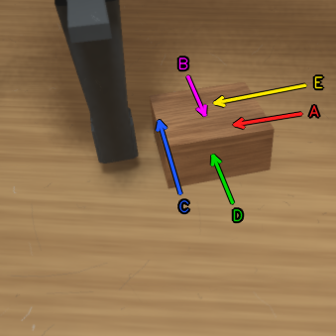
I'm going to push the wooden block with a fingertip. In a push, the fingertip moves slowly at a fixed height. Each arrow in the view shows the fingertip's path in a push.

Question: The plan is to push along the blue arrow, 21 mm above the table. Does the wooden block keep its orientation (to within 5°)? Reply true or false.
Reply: false
